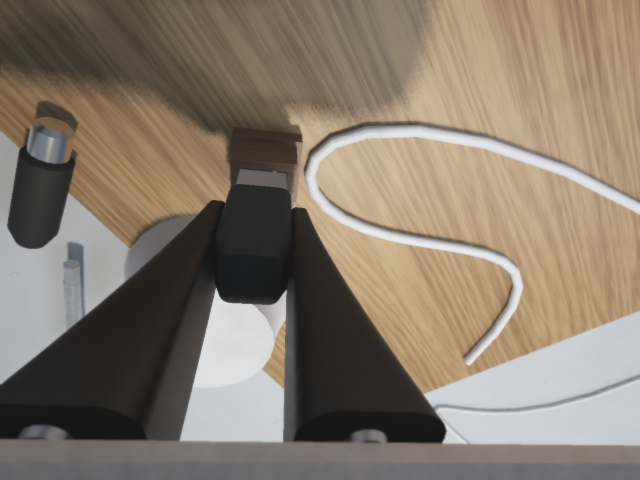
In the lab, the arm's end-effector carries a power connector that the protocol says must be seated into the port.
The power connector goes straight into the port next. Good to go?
Yes. It's lined up and straight, so slide it straight in.
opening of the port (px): (262, 190)
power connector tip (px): (262, 190)
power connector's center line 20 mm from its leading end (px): (258, 219)
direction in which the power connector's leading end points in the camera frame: [-0.07, -0.55, 0.83]
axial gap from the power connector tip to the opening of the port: 0.02 cm
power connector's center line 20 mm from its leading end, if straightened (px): (258, 219)
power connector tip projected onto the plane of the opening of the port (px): (262, 190)
